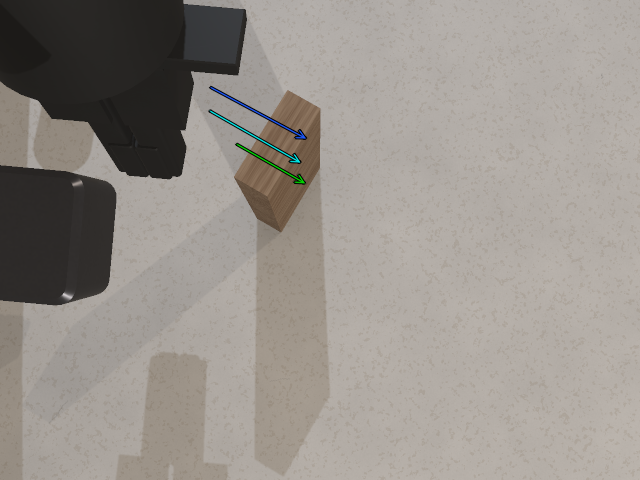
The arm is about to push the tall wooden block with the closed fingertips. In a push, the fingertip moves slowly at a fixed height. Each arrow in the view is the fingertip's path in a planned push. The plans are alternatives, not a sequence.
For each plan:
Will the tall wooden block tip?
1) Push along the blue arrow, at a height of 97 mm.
Yes.
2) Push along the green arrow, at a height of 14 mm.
No.
